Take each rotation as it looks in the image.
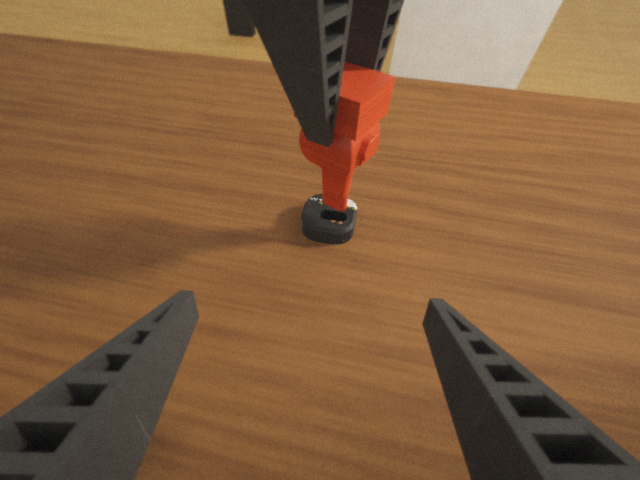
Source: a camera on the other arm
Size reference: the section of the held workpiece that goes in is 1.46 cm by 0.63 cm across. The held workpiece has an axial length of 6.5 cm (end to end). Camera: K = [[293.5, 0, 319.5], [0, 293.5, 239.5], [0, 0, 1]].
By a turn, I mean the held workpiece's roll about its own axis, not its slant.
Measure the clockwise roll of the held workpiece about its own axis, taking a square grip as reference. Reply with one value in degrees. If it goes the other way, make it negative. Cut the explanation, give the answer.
2
